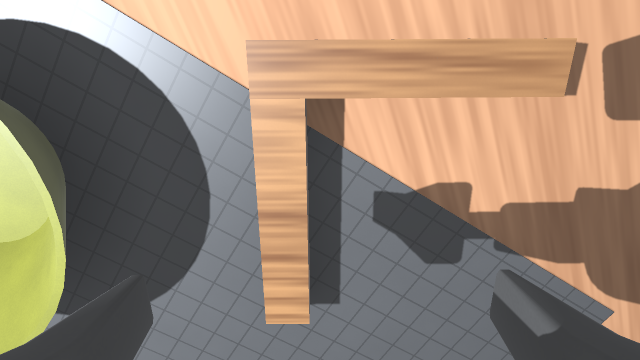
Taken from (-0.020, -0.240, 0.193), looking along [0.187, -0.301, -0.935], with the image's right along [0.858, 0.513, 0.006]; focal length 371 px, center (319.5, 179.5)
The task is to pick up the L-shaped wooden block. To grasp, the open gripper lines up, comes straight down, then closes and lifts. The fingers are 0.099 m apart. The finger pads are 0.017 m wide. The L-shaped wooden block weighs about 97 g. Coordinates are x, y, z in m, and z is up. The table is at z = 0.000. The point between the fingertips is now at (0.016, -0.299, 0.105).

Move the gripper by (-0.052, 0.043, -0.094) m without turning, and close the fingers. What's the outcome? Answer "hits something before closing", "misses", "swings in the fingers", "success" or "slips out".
hits something before closing
